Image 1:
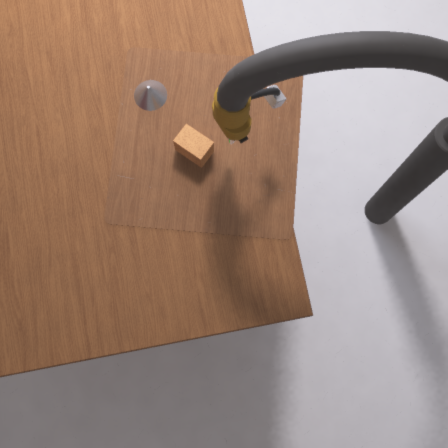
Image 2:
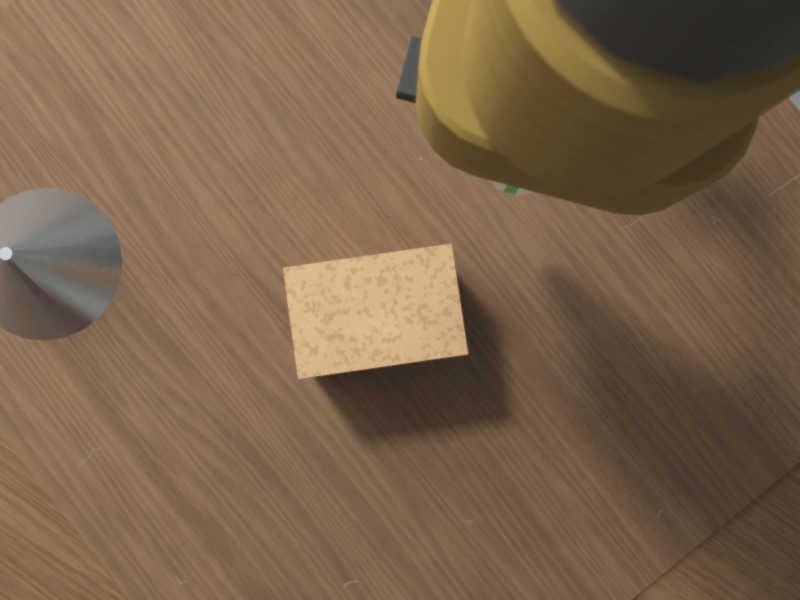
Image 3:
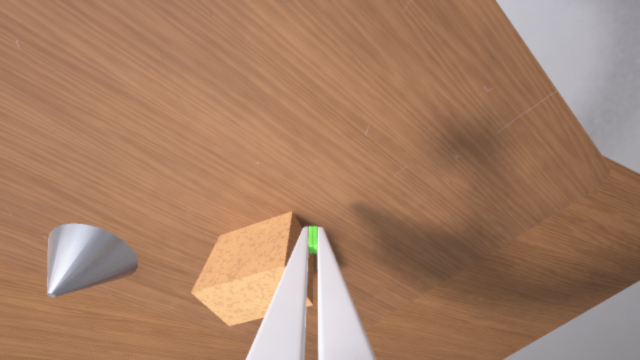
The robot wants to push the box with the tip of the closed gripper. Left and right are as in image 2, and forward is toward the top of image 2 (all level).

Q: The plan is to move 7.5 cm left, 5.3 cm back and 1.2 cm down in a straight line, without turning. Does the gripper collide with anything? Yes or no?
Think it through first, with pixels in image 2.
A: Path of the gripper's tip: (510, 186) to (335, 313)
Height above the table: 5.4 cm to 4.3 cm
After 3.6 cm, a finger hits the box at (451, 244).
Answer: Yes
